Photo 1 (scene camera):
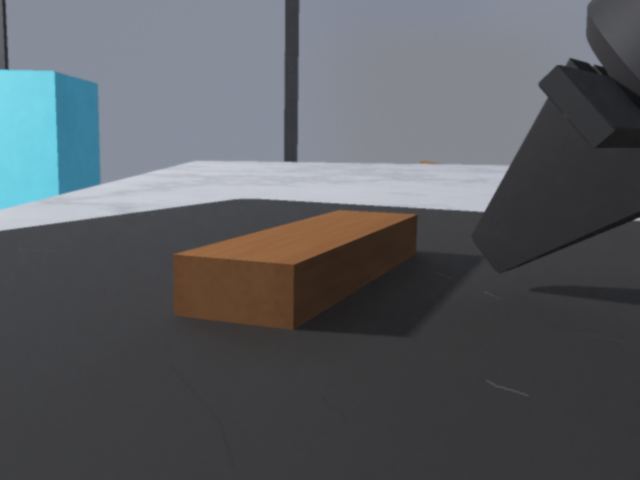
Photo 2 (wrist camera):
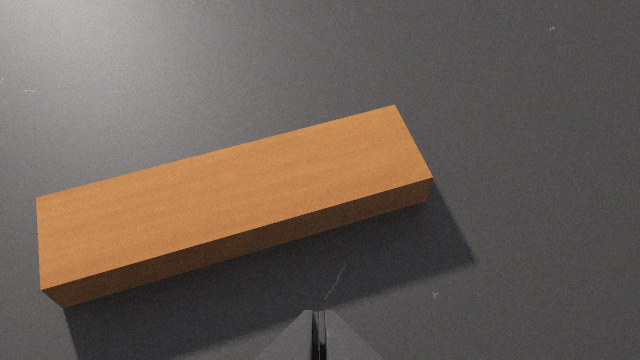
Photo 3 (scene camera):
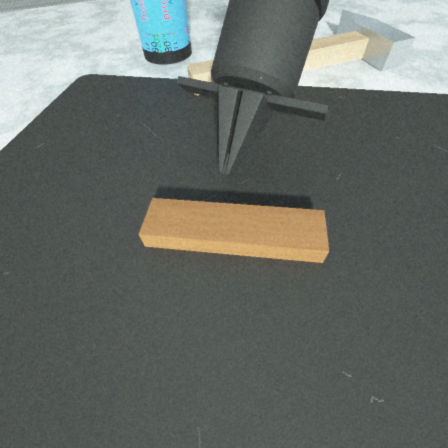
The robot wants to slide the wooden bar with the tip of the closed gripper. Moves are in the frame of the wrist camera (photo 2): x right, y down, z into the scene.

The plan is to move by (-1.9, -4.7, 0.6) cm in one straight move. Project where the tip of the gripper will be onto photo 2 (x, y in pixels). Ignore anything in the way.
(253, 167)

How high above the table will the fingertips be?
3.0 cm

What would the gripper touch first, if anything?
Nothing

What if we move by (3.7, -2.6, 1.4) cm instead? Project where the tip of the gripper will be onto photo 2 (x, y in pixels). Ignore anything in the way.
(436, 235)
